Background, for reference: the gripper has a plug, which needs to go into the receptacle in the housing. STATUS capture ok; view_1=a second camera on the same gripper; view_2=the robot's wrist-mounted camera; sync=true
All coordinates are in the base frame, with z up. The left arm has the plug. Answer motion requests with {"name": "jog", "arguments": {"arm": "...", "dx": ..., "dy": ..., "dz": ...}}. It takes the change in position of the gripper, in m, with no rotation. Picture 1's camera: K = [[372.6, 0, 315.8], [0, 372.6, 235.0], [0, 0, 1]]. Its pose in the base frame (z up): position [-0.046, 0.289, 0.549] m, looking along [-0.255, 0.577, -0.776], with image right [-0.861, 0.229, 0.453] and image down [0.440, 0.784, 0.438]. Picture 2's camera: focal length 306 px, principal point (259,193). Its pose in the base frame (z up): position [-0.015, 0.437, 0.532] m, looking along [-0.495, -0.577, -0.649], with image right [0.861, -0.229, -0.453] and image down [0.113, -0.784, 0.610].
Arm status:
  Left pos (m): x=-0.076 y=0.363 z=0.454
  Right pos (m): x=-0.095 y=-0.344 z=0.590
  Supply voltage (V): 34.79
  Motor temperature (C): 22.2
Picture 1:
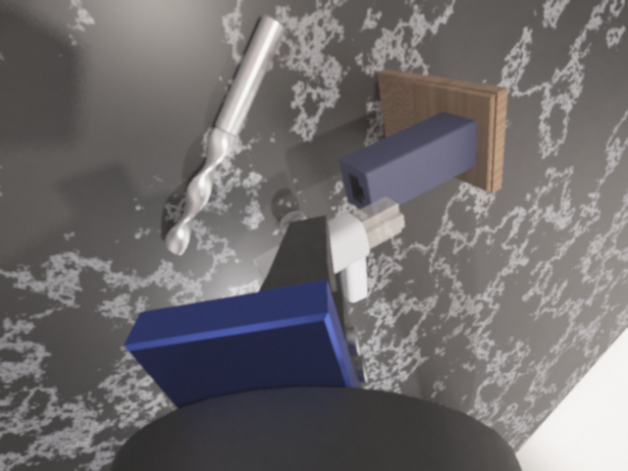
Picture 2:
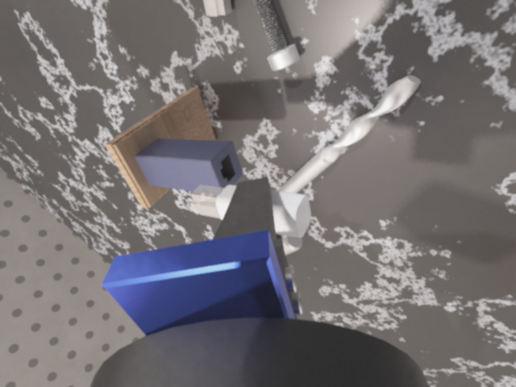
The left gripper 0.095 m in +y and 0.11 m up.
{"name": "jog", "arguments": {"arm": "left", "dx": 0.000, "dy": 0.095, "dz": 0.110}}
